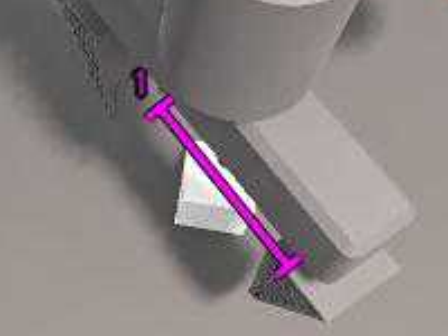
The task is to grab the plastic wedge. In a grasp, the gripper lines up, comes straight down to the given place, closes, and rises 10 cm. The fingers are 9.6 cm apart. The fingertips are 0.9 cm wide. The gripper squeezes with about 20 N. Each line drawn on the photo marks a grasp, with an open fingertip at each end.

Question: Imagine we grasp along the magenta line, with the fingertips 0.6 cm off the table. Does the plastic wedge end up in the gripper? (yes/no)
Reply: no
